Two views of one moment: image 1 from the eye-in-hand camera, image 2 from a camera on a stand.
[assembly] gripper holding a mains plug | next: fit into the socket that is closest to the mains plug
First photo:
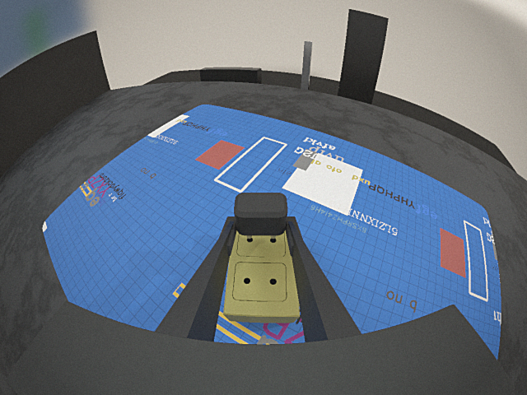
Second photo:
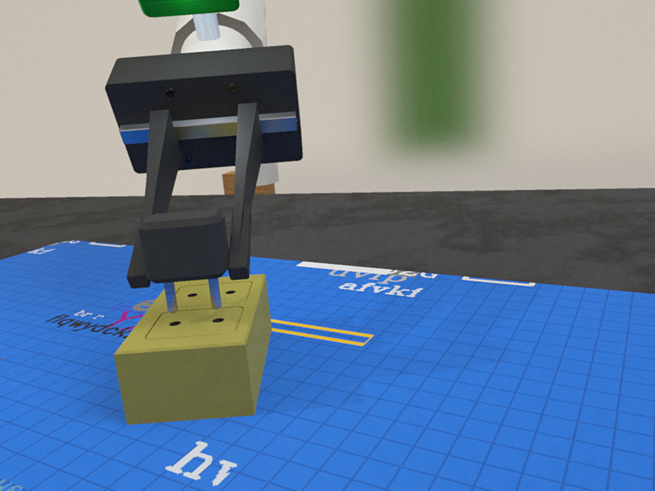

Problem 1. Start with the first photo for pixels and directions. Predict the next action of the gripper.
It's lined up and straight, so slide it straight in.
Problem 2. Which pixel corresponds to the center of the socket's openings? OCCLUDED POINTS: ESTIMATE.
(261, 240)
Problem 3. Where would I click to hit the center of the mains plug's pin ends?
(261, 236)
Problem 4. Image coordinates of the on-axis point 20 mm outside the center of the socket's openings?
(261, 226)
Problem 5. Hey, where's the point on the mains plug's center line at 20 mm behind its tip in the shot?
(261, 222)
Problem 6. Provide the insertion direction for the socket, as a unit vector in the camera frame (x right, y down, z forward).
[0.00, 0.68, 0.73]
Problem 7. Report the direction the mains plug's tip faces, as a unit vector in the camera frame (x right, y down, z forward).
[0.00, 0.67, 0.74]
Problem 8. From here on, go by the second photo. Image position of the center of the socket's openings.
(196, 321)
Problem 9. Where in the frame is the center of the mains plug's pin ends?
(195, 309)
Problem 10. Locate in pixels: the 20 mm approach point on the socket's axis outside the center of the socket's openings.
(190, 278)
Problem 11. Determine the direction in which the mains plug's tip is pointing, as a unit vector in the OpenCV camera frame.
[0.08, 0.96, 0.26]
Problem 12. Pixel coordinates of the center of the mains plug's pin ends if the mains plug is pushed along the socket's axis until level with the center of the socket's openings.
(196, 321)
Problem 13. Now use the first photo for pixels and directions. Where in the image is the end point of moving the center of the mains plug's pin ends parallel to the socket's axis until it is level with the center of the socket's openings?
(261, 240)
